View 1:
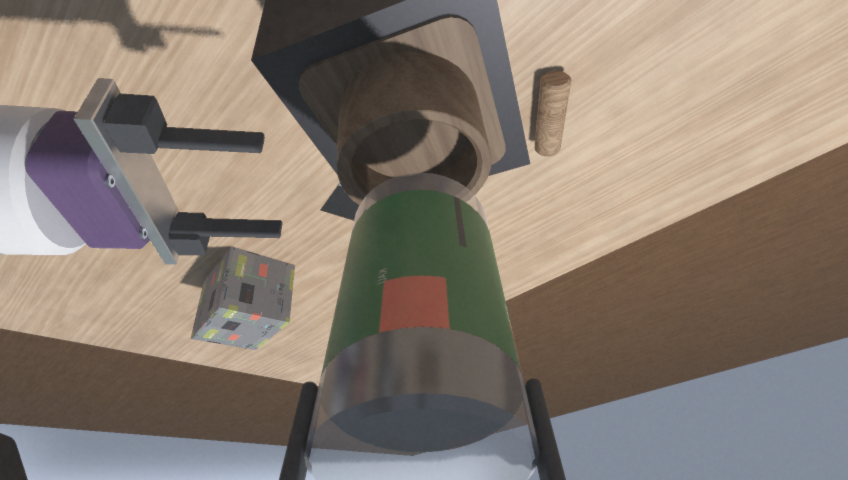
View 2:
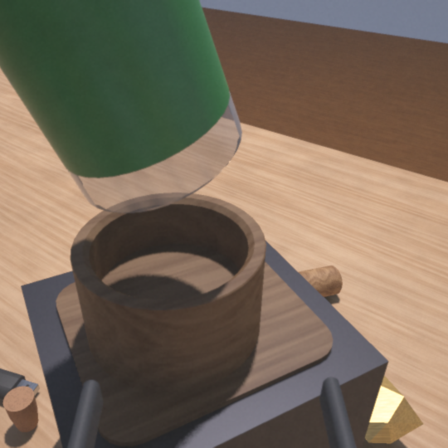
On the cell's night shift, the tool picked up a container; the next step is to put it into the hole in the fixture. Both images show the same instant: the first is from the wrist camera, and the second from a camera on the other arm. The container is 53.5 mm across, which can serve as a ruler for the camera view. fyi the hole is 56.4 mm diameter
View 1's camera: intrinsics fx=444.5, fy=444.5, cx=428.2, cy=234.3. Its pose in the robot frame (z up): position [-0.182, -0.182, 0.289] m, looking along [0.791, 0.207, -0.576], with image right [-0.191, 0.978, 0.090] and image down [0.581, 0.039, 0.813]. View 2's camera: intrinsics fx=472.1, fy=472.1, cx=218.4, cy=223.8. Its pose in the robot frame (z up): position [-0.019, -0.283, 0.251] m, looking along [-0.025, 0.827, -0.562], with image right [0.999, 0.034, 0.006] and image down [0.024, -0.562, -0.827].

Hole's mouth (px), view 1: (415, 172)
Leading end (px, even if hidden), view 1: (420, 229)
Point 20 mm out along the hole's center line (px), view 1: (418, 207)
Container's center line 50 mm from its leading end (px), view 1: (421, 321)
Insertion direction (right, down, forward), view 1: [-0.09, -0.81, 0.58]
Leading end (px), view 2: (162, 159)
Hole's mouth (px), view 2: (169, 240)
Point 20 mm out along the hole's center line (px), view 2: (166, 192)
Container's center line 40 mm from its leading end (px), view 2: (104, 38)
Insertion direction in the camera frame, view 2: [-0.01, 0.83, 0.56]
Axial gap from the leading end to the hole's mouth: 0.0320 m
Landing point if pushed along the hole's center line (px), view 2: (168, 240)
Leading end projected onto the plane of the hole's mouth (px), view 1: (415, 171)
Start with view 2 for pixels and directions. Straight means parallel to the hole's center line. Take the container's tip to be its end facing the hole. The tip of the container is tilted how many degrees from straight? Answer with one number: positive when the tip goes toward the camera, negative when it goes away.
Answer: -4.7°
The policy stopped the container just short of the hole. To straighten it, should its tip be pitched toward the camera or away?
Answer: Its tip should be pitched toward the camera.
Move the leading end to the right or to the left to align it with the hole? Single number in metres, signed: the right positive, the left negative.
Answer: 0.0004
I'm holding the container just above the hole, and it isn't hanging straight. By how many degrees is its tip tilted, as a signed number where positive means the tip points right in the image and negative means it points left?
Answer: 19.2°
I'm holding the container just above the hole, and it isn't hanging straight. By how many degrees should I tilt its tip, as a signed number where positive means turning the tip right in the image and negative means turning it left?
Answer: -19.2°
